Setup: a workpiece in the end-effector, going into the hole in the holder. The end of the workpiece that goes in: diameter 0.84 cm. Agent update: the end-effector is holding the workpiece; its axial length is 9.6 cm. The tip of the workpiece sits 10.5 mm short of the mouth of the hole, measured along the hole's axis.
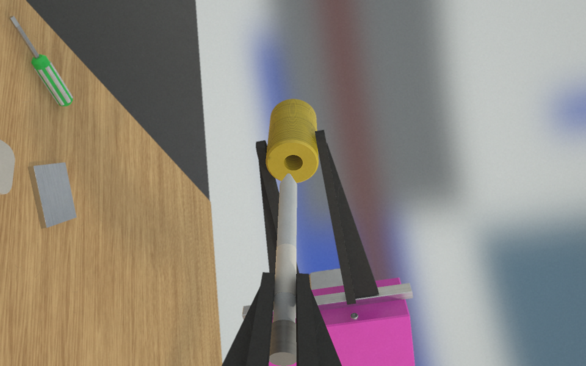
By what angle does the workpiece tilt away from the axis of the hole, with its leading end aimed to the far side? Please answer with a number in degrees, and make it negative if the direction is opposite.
-6

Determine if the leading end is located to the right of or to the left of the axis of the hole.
Left

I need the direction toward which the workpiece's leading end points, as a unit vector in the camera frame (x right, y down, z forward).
[0.01, -0.68, 0.73]

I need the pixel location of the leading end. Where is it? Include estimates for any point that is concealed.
(288, 174)

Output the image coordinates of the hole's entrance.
(293, 162)

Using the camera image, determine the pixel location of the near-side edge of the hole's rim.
(293, 154)

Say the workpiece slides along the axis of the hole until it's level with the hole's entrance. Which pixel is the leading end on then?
(289, 162)
